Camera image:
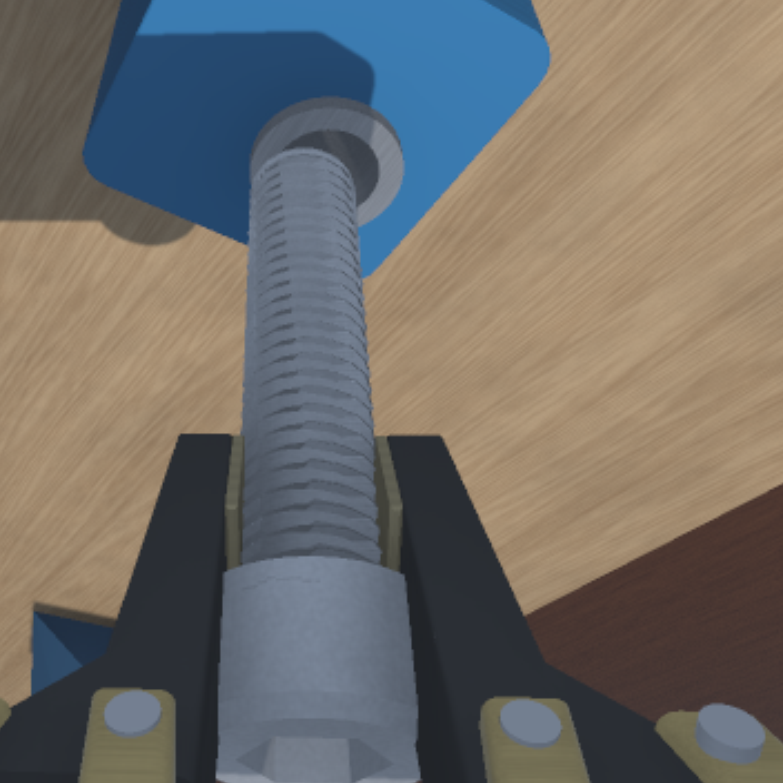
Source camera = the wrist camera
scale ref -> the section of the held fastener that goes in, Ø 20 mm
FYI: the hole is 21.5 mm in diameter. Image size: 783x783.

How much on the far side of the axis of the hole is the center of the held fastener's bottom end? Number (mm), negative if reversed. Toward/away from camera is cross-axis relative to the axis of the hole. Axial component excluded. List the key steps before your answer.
Tip at (302, 188), hole at (326, 174)
Gap along the axis ≈ 11.1 mm
Pushed straight in, it lands at (301, 154)
Its miss has a component of 22.3 px toward the camera
Scale that way ≈ 4.12 px/mm
Offset = 22.3 / 4.12 = 5.4 mm
Answer: -5.4
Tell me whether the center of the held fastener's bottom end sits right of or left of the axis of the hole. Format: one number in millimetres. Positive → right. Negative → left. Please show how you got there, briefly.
Tip at (302, 188), hole at (326, 174)
Gap along the axis ≈ 11.1 mm
Pushed straight in, it lands at (301, 154)
Its miss has a component of 23.6 px left
Scale that way ≈ 5.0 px/mm
Offset = 23.6 / 5.0 = 4.7 mm
Answer: -4.7
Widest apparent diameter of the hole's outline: 106 px
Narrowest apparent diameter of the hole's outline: 86 px
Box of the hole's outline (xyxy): [273, 129, 379, 216]
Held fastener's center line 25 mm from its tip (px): (304, 278)
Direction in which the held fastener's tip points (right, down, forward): [0.04, -0.75, 0.66]
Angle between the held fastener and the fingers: 26°
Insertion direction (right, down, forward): [0.04, -0.75, 0.67]
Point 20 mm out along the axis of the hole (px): (329, 239)
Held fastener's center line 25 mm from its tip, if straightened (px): (304, 278)
